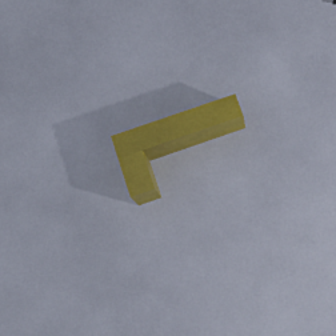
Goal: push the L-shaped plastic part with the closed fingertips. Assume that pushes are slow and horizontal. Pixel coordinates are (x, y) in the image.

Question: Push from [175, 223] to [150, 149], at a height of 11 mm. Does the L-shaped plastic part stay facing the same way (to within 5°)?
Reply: No.
